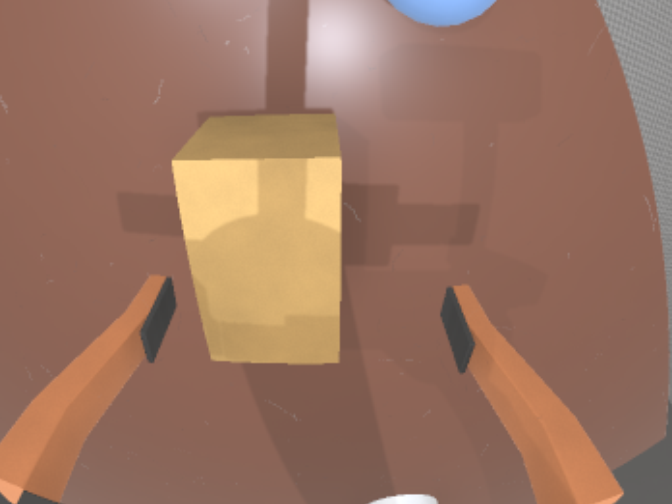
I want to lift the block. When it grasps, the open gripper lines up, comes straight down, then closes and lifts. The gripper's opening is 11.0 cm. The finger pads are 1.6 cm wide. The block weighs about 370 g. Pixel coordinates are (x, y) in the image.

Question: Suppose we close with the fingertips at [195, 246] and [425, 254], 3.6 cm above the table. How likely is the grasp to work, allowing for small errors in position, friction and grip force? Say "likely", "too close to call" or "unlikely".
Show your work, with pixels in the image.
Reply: Way in: clear.
The fingers overlap it by 2.4 cm from their tips.
Width at the pads: 6.3 cm
Once gripped, the pads press on it head-on.
Weight: about 370 g
Center of mass: [271, 240], 0.3 cm horizontally from the middle of where it's gripped
The pads can hold that.
Answer: likely
